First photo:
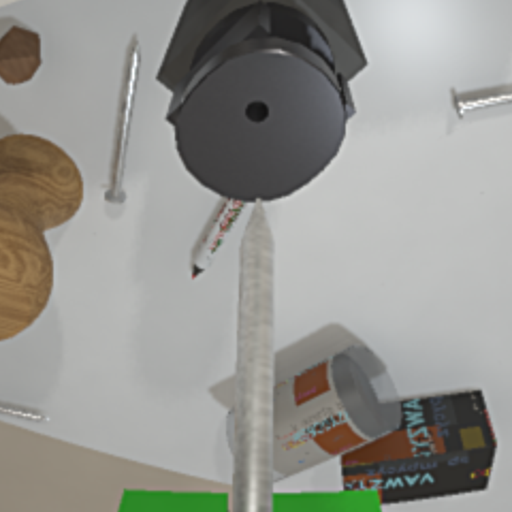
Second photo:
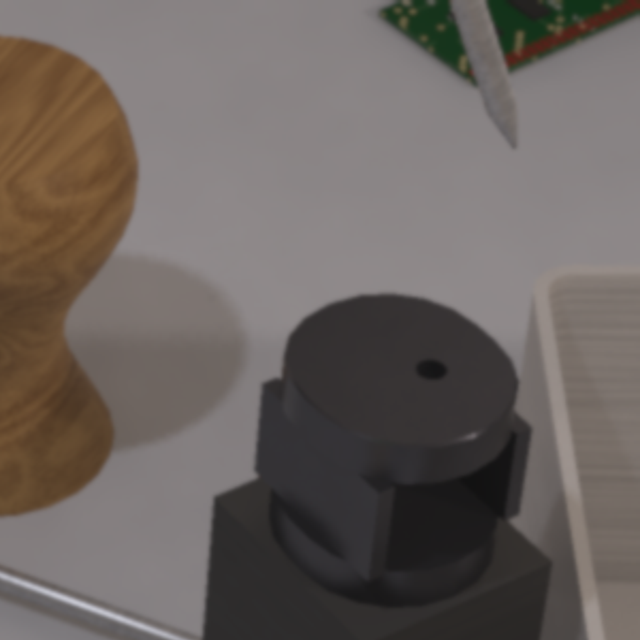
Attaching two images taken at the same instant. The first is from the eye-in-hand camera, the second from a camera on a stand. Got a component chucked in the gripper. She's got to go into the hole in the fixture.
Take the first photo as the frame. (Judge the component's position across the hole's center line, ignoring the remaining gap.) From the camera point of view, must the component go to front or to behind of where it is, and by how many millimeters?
To behind, 8 mm

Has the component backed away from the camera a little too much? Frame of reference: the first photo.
No

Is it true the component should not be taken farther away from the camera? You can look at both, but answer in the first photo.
No

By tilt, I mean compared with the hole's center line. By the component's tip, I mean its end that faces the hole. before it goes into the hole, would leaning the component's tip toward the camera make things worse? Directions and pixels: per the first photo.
yes
